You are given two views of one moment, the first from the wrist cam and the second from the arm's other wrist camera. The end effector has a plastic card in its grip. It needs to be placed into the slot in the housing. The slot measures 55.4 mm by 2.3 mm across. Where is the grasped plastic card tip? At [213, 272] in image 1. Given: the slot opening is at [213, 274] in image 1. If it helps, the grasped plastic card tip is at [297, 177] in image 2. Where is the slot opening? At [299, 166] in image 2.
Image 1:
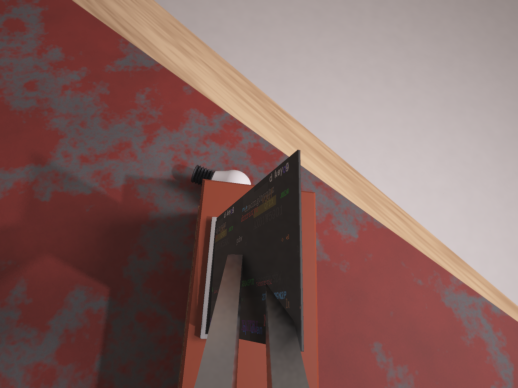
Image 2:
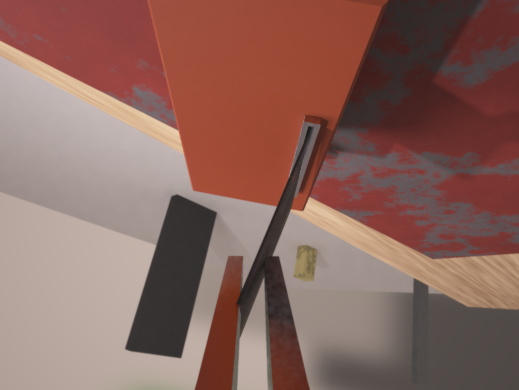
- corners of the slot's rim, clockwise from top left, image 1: [215, 220], [220, 221], [210, 334], [205, 333]
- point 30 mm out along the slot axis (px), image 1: [218, 263]
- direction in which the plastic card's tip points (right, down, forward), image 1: [-0.38, 0.29, 0.88]
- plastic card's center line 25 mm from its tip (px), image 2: [278, 225]
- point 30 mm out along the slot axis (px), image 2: [290, 228]
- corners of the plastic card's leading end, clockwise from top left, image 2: [305, 139], [308, 139], [292, 205], [290, 205]
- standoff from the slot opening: 5.8 mm
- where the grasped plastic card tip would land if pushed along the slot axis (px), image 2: [299, 166]
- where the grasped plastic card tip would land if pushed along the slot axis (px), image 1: [213, 274]
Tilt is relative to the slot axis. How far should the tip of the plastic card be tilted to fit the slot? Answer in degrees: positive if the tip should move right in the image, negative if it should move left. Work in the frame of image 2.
-11°
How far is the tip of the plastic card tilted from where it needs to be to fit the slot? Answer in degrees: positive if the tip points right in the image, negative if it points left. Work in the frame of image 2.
+11°
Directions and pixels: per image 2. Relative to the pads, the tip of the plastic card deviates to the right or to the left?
right
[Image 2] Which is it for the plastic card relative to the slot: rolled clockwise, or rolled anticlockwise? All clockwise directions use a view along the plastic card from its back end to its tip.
anticlockwise
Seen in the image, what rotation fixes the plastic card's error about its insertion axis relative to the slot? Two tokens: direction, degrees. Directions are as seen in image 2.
clockwise 2
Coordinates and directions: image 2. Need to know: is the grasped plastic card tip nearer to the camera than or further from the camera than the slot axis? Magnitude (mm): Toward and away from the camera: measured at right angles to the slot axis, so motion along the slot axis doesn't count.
0.0 mm
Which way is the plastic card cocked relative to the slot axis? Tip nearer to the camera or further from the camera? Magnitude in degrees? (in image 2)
3 degrees further
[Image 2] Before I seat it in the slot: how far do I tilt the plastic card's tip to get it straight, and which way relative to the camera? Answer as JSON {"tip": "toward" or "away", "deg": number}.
{"tip": "toward", "deg": 3}
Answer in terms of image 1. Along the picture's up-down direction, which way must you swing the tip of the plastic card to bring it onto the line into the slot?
Downward
